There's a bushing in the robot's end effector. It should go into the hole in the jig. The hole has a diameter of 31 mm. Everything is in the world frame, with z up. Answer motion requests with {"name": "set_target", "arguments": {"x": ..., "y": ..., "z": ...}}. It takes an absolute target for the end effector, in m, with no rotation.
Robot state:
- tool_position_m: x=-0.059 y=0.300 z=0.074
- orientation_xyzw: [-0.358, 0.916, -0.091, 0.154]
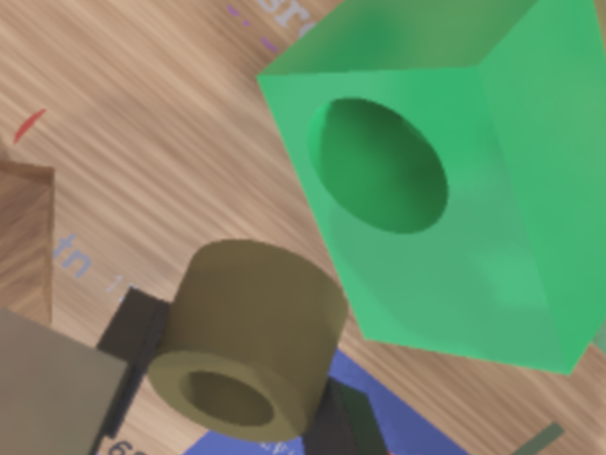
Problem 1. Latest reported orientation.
[-0.358, 0.916, -0.091, 0.154]
